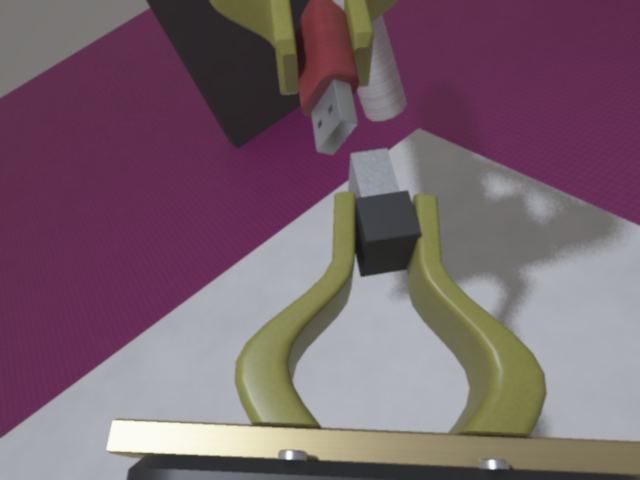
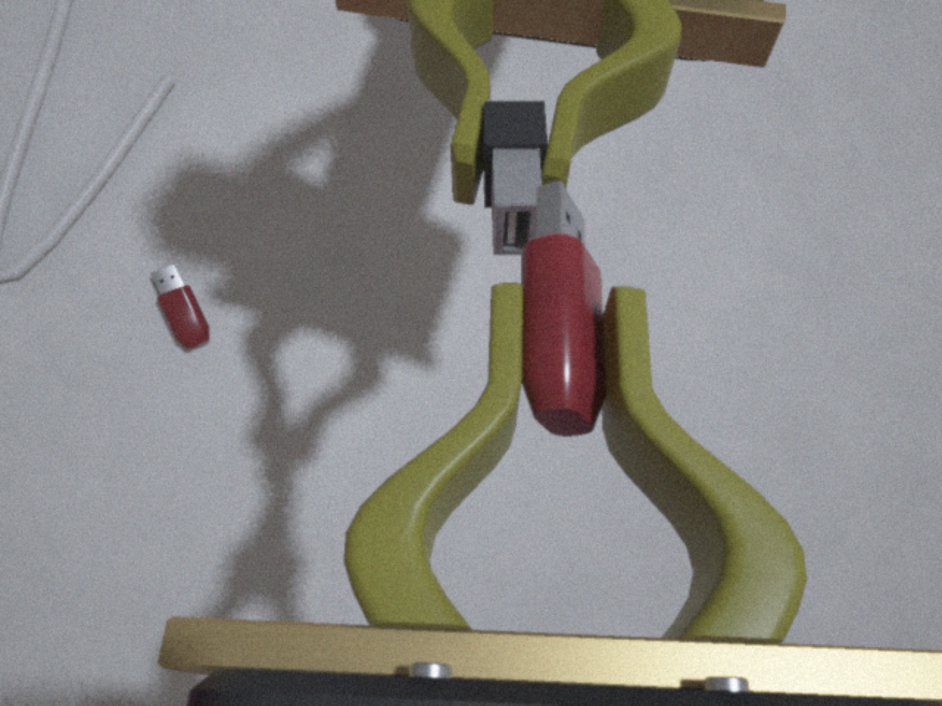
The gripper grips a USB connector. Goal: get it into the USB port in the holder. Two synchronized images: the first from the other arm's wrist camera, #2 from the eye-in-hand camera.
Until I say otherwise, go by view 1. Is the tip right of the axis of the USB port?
no

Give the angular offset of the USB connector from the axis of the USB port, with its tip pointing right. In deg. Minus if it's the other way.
-3

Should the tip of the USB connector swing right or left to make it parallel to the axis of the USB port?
right

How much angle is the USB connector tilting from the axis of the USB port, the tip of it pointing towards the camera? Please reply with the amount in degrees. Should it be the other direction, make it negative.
1

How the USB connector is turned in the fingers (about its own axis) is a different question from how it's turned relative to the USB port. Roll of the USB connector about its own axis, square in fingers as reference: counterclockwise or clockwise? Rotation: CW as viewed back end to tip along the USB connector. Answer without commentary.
counterclockwise

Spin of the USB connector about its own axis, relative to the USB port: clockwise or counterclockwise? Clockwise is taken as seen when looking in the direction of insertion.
counterclockwise

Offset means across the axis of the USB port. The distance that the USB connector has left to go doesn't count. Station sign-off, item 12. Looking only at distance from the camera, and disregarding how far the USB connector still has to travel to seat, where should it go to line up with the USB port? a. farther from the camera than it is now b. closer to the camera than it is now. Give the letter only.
a

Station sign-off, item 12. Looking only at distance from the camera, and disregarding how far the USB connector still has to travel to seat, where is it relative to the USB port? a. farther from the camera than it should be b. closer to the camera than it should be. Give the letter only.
b
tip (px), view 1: (336, 138)
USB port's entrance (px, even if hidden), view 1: (366, 169)
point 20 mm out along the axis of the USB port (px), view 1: (350, 107)
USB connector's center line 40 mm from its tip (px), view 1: (316, 17)
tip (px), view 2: (561, 203)
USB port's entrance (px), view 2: (516, 231)
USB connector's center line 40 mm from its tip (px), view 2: (564, 416)
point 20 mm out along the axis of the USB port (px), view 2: (520, 324)
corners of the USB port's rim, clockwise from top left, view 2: (504, 211), (531, 211), (527, 250), (502, 250)
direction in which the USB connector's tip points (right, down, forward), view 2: [0.04, -0.89, 0.45]
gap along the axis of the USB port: 0.22 cm
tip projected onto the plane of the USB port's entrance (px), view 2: (560, 193)
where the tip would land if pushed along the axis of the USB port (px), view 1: (338, 146)
